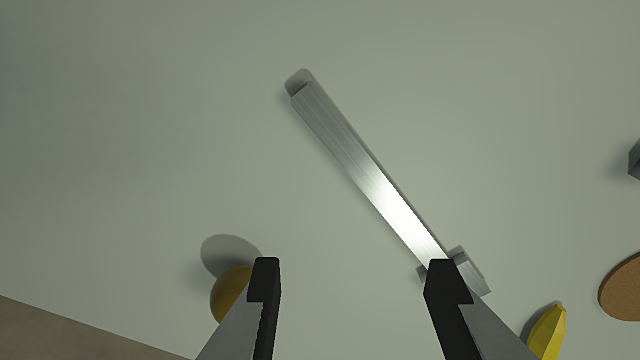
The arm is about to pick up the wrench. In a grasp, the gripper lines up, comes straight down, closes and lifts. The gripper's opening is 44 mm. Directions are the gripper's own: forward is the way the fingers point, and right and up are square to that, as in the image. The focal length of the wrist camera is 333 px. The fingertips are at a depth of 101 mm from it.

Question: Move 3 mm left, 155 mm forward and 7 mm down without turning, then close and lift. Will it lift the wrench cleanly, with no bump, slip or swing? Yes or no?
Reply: No
